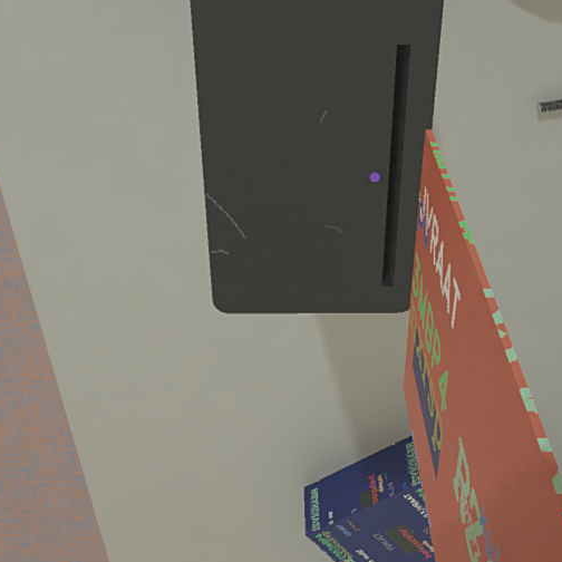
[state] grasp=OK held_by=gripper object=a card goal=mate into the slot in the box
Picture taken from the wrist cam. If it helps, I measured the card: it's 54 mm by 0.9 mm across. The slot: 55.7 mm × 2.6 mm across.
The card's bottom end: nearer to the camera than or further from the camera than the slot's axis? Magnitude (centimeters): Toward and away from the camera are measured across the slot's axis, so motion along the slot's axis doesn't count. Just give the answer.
0.20 cm further
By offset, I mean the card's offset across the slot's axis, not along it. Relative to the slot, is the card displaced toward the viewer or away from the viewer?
Away from the viewer
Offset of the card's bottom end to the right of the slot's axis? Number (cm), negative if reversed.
-0.06
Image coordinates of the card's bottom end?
x=415, y=270
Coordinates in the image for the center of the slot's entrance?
x=395, y=176
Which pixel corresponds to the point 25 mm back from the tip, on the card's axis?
x=439, y=365
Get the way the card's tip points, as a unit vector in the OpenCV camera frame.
[0.09, -0.54, 0.83]
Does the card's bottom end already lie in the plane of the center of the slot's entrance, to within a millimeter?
No
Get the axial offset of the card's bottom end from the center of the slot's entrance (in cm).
3.17
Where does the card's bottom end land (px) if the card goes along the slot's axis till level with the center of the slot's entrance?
x=394, y=185
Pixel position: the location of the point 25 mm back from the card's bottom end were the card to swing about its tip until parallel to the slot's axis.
x=439, y=365
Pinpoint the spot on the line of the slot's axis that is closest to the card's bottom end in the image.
x=416, y=261
